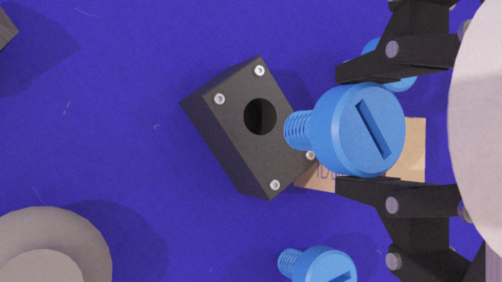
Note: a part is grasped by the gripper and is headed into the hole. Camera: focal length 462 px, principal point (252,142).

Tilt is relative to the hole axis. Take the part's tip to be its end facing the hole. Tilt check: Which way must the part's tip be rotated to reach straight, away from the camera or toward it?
The tip must be rotated 2° away from the camera.
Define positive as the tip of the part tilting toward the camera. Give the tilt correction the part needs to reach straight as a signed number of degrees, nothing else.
-2
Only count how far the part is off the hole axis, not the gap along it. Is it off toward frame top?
No
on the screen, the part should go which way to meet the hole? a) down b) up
b
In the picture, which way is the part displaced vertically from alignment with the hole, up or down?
Down
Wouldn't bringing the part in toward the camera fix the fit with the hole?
Yes
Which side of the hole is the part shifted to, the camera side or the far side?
The far side, 0.9 mm.
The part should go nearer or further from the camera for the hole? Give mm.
Nearer, 0.9 mm.
